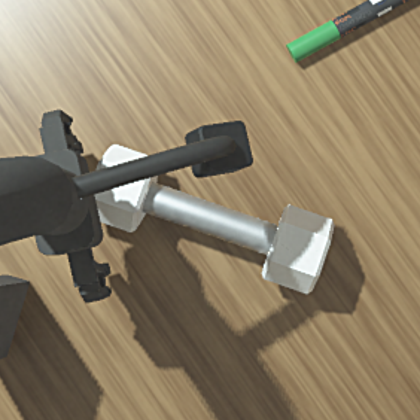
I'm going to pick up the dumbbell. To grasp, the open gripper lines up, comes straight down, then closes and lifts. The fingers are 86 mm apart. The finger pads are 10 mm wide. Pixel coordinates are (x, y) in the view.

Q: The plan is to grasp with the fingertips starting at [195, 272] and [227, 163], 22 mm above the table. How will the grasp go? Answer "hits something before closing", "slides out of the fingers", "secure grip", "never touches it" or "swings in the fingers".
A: secure grip
